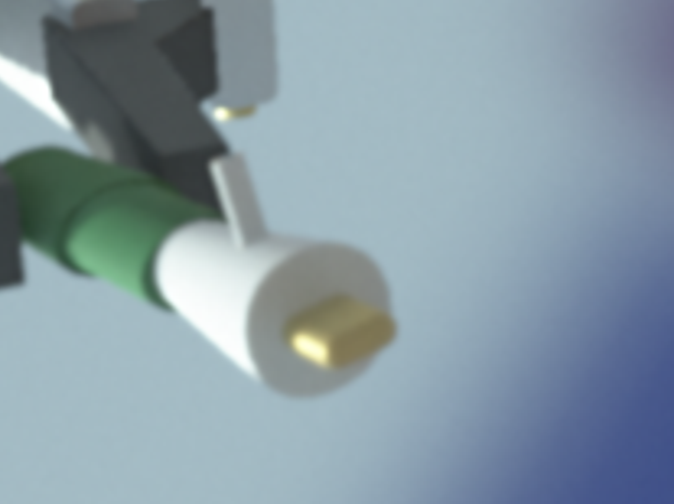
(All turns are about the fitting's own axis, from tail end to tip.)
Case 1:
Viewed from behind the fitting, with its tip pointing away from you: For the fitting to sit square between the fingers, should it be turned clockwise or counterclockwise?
counterclockwise

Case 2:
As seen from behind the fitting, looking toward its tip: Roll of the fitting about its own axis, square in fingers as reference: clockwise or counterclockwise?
clockwise
